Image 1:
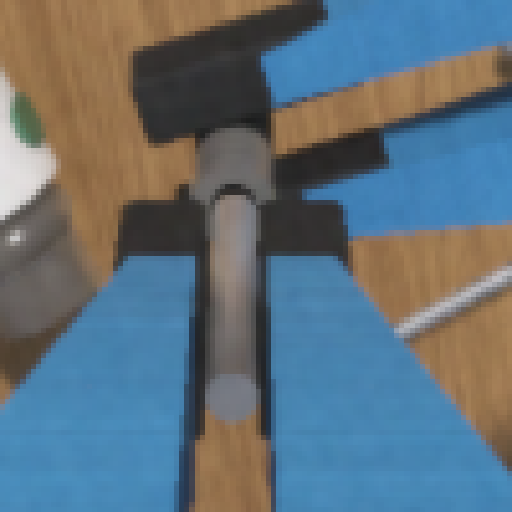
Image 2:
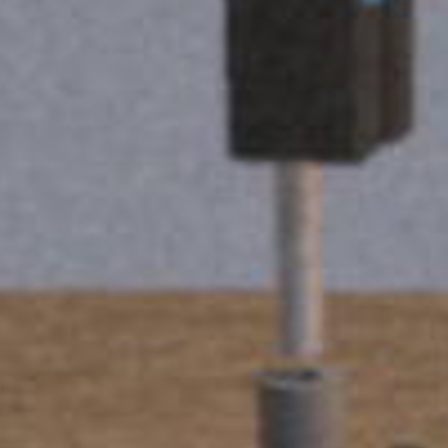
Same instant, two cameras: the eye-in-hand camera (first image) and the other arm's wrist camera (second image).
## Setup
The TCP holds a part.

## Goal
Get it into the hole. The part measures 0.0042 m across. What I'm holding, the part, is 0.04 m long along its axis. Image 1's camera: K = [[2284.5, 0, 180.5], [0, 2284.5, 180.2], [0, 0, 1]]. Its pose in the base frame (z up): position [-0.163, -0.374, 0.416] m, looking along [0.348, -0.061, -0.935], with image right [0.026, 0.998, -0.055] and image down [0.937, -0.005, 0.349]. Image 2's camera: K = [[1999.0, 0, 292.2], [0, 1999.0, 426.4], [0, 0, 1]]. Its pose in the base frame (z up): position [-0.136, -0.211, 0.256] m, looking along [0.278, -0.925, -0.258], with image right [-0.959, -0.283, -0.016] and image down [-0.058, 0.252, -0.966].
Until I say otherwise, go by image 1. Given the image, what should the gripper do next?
It's lined up and straight, so slide it straight in.
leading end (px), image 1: [234, 214]
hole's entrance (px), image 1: [233, 206]
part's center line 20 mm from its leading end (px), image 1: [233, 297]
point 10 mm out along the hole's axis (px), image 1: [233, 245]
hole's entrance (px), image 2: [299, 375]
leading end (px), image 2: [299, 351]
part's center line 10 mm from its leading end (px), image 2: [297, 244]
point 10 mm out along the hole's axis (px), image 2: [297, 268]
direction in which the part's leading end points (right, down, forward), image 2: [0.02, 0.96, 0.29]
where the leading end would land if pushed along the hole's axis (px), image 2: [299, 375]
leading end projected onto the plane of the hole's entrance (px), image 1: [234, 205]
